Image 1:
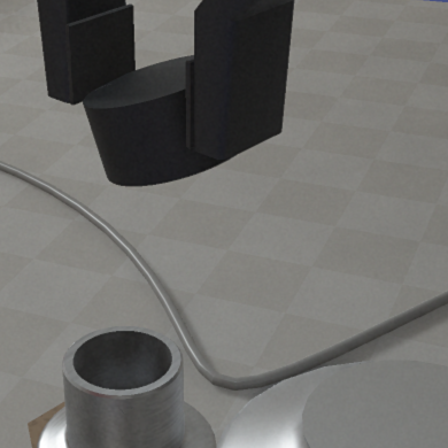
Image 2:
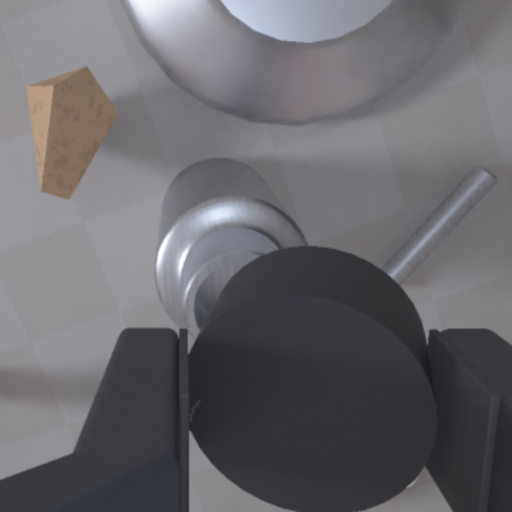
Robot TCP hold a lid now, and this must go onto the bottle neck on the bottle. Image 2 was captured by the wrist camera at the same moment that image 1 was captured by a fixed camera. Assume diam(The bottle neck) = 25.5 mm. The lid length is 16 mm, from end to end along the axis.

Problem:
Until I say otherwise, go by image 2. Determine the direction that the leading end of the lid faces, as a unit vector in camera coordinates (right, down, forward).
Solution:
[0.29, -0.28, 0.91]
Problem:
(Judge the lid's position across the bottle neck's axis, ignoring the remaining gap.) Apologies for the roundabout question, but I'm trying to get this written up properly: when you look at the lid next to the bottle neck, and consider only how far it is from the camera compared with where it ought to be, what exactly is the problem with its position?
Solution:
It's too close to the camera
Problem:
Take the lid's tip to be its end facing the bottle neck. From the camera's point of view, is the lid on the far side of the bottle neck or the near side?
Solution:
The near side
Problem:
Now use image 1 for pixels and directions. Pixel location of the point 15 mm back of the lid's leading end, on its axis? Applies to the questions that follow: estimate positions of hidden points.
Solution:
(157, 83)
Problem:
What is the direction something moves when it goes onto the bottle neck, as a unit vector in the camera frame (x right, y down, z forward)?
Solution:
[0.03, 0.90, 0.44]
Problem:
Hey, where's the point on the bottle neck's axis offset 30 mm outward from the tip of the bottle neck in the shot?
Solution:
(117, 234)
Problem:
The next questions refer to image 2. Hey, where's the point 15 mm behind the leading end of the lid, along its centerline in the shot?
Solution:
(302, 405)
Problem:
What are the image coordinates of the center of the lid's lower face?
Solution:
(313, 343)
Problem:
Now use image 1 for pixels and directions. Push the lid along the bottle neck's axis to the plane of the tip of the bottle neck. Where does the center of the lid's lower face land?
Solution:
(181, 343)
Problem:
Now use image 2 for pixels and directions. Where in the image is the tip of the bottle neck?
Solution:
(242, 308)
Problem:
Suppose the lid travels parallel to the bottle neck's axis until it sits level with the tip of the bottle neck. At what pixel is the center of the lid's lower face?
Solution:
(269, 251)
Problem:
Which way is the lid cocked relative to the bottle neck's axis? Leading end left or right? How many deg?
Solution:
right, 17 deg
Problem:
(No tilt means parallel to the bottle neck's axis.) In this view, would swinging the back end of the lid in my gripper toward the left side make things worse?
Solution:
Yes
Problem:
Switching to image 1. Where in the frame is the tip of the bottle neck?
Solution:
(122, 359)
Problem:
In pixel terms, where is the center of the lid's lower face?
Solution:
(179, 155)
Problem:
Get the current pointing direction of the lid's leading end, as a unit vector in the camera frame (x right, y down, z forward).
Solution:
[0.29, 0.91, 0.29]
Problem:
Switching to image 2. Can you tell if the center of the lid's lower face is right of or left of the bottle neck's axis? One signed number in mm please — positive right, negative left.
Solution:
9
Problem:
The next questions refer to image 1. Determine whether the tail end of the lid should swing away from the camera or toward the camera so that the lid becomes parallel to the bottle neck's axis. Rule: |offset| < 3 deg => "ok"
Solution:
toward
